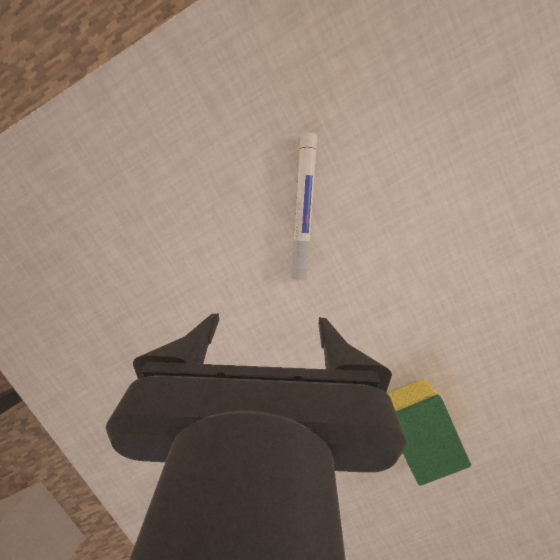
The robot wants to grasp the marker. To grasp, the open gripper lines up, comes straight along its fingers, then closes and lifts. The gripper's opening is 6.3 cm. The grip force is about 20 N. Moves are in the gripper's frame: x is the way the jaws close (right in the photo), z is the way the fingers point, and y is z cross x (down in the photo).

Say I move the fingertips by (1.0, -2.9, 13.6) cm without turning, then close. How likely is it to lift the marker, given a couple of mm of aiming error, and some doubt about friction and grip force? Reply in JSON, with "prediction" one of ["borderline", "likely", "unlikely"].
{"prediction": "likely"}

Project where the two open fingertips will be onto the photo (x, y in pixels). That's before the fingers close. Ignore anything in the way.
(257, 210) and (319, 212)

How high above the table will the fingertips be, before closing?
0.8 cm
